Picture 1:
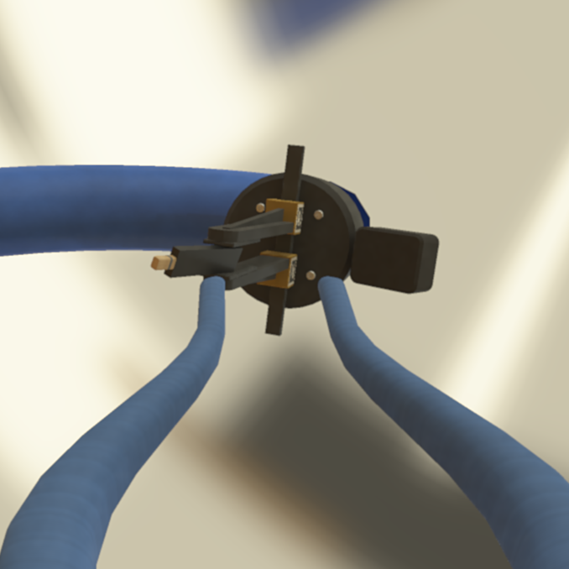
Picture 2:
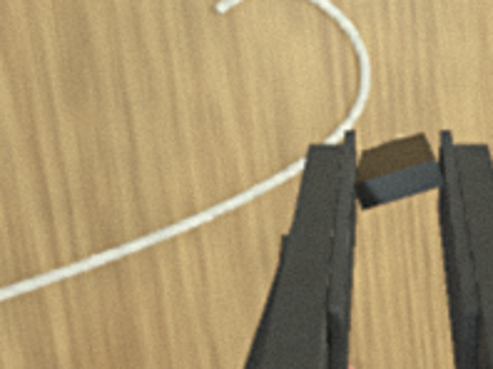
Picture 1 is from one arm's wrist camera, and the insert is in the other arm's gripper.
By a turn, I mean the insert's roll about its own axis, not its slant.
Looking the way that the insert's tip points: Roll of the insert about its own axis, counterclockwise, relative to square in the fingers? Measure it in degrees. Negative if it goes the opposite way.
+17
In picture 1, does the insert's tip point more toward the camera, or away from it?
toward
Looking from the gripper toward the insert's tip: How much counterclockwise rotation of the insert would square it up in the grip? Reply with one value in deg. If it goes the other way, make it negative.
-17
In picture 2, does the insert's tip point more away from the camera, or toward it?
away
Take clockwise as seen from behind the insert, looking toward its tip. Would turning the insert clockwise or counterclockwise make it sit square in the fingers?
clockwise
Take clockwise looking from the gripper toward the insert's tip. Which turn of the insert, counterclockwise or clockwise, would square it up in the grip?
clockwise
